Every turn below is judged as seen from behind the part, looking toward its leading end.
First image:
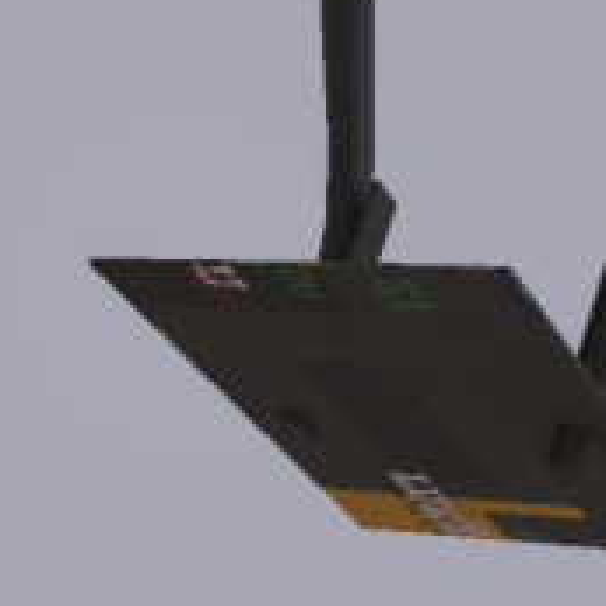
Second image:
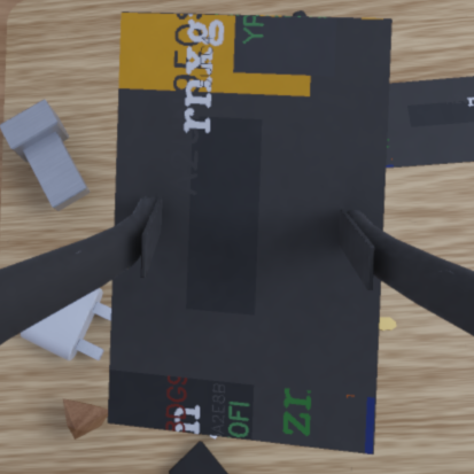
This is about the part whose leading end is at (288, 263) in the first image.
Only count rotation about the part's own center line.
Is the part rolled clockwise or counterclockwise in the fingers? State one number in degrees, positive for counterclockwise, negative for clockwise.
-6

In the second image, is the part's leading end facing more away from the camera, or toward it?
away
